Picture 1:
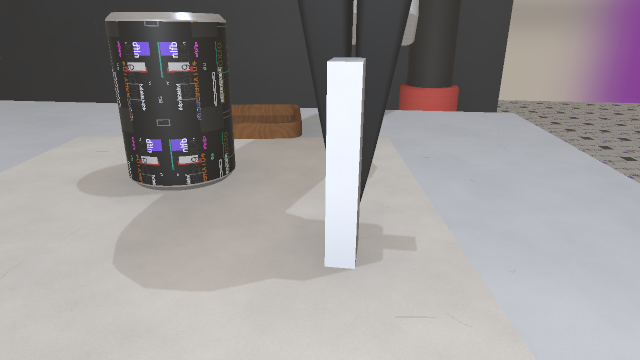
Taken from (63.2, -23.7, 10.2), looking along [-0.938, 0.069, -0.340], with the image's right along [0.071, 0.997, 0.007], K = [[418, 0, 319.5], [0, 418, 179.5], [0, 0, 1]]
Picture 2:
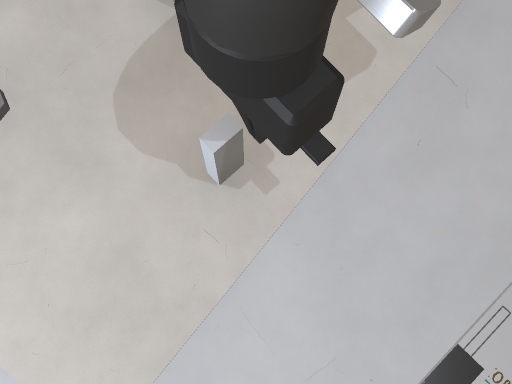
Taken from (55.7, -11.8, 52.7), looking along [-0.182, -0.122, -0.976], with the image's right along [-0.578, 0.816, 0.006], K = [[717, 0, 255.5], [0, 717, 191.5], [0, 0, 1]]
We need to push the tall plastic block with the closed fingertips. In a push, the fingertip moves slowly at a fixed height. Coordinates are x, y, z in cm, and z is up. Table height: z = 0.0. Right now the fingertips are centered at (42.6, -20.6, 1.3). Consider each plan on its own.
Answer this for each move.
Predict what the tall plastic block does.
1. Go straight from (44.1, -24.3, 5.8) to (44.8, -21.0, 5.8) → It starts to tip over.
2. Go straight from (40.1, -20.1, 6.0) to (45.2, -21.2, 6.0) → It starts to tip over.
